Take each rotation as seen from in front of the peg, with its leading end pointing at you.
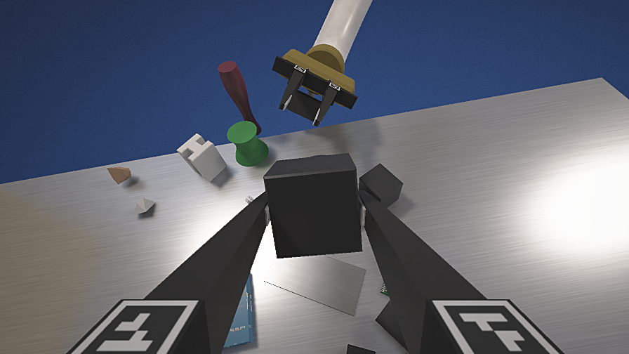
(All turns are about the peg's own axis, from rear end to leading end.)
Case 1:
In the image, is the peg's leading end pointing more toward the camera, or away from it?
Away

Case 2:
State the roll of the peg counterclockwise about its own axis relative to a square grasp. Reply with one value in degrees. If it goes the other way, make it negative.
-6
